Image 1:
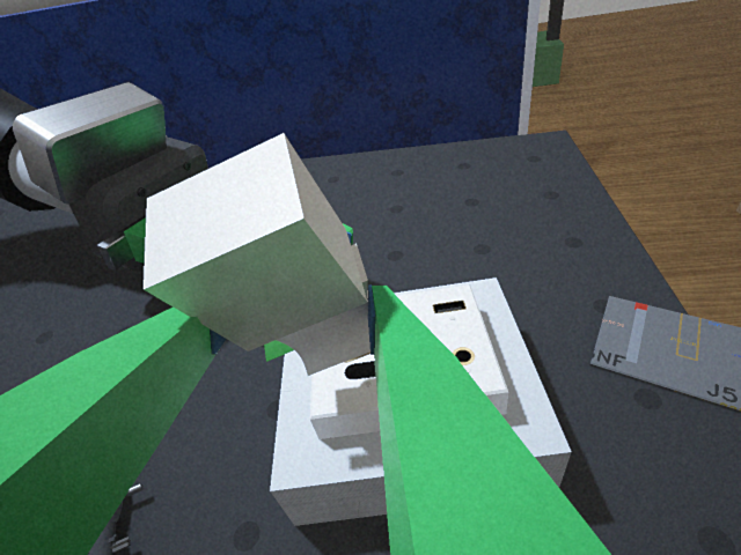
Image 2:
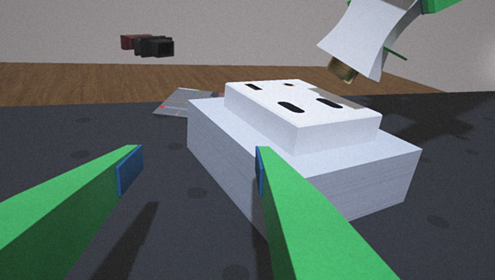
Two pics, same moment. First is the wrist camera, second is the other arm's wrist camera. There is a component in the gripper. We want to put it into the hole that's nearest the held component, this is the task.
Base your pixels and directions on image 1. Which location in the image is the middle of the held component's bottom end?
[360, 348]
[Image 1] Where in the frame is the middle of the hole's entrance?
[367, 369]
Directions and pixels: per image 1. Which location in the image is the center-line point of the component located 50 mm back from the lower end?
[292, 281]
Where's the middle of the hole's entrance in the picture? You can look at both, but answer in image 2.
[329, 103]
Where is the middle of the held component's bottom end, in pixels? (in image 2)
[337, 76]
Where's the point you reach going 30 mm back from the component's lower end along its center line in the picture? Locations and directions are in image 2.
[373, 20]
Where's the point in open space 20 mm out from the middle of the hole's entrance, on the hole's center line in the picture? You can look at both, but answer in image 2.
[337, 64]
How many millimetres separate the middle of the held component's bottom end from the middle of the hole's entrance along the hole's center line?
14.3 mm
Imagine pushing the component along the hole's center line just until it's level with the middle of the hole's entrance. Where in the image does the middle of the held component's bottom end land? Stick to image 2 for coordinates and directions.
[332, 103]
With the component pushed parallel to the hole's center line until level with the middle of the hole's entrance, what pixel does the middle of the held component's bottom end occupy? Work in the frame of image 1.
[366, 373]
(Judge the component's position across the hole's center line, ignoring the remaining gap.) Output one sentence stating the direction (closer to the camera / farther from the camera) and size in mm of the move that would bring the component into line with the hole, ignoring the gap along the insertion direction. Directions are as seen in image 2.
Move it 0.9 mm closer to the camera.
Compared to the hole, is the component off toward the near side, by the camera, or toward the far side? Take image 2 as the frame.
Toward the far side, 0.9 mm.
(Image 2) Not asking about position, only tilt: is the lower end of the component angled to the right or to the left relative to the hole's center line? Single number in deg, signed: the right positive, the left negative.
-20
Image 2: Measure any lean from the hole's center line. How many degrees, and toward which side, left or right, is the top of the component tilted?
20 degrees, right
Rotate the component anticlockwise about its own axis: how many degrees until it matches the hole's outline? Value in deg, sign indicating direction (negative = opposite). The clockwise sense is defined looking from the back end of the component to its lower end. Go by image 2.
-7
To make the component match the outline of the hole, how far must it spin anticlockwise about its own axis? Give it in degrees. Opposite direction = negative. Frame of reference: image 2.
-7
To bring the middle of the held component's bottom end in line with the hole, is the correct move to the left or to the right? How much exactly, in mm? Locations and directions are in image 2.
Left, 1.4 mm
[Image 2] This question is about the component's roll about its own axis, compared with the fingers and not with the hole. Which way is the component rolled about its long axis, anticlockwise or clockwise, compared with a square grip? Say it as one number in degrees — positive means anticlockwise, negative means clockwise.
15
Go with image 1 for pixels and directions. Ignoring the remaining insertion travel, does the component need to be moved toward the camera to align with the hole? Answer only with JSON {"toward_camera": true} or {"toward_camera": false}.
{"toward_camera": false}
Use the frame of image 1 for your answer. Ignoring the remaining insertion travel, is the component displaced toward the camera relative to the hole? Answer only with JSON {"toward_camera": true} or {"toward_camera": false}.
{"toward_camera": true}
